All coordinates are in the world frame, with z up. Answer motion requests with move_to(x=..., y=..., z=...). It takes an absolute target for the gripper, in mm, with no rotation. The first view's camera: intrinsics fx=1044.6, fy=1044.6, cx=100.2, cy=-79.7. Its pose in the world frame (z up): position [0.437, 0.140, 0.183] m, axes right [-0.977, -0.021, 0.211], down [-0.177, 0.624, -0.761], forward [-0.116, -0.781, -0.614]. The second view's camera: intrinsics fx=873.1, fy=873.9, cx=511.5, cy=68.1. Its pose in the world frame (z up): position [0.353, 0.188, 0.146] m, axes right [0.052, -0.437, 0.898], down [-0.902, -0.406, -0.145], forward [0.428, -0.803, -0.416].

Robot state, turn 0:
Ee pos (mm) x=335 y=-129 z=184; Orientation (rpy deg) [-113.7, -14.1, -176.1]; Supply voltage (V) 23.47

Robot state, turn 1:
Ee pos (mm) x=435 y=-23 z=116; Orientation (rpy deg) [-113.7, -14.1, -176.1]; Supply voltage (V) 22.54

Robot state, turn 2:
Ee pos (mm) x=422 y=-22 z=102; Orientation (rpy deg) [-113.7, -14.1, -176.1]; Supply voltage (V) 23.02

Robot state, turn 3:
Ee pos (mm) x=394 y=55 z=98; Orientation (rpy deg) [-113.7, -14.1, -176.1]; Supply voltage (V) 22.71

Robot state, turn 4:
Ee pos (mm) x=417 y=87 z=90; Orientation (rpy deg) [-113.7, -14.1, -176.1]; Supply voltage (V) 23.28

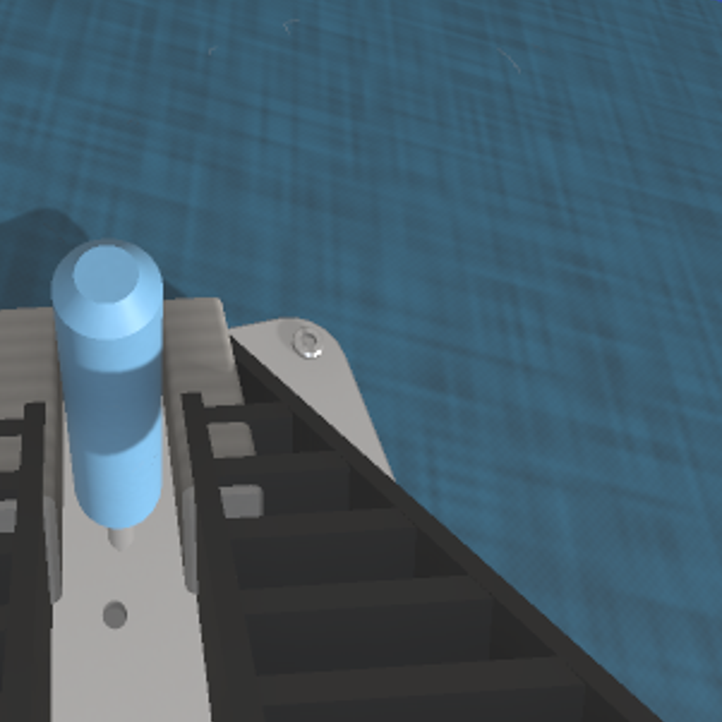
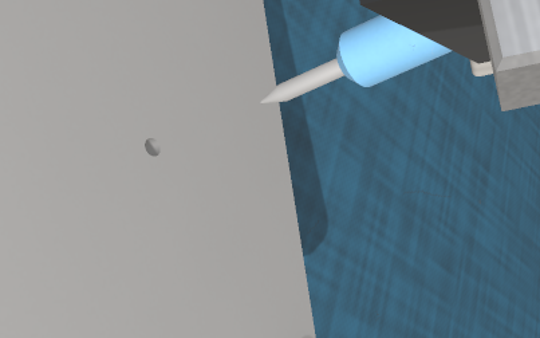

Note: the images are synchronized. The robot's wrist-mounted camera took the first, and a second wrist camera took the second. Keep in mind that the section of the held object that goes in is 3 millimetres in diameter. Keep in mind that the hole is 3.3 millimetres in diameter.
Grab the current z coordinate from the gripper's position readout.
90 mm
